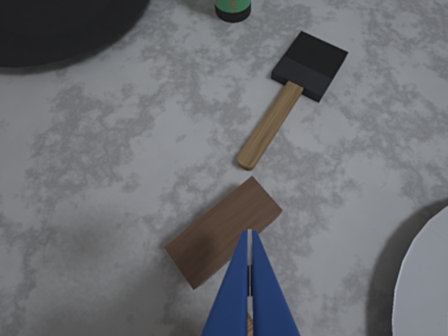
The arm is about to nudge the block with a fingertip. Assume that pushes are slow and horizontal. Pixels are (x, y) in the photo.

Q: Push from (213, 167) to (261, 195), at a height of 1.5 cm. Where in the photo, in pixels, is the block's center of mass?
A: (227, 230)

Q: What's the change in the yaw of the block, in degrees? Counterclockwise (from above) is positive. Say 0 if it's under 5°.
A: -45
